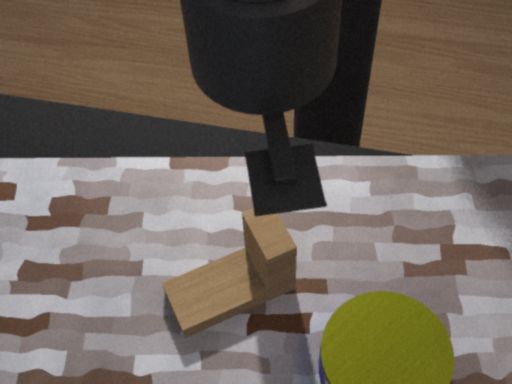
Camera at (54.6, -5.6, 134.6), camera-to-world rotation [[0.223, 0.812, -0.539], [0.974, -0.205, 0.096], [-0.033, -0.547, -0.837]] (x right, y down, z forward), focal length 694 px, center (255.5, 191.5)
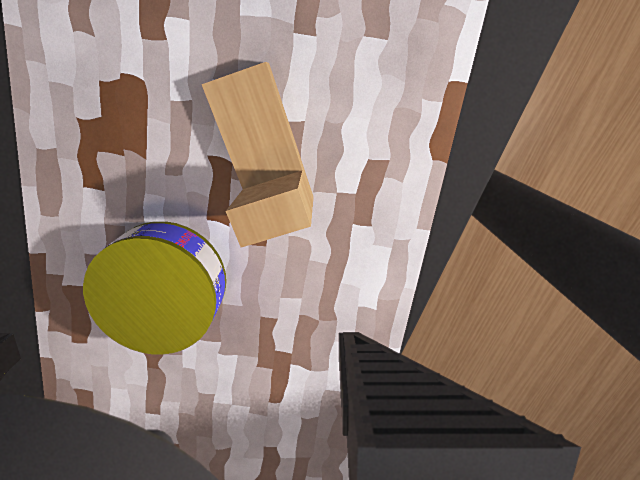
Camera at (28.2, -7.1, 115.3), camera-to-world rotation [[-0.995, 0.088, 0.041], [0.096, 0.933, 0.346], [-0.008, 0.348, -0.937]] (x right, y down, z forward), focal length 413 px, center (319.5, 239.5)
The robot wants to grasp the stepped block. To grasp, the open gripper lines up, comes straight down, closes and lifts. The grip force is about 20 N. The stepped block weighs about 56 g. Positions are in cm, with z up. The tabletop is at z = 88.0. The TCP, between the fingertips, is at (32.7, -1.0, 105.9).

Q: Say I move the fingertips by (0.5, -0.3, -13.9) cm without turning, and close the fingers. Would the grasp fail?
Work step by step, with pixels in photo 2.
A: Open fingertips: (172, 201) and (320, 200)
Their height above the table: 4.0 cm
Way in: clear.
The fingers overlap it by 2.3 cm from their tips.
Width at the pads: 4.1 cm
Once gripped, the pads press on it head-on.
Weight: about 56 g
Center of mass: (266, 171), 1.3 cm horizontally from the middle of where it's gripped
The pads can hold that.
Answer: No.
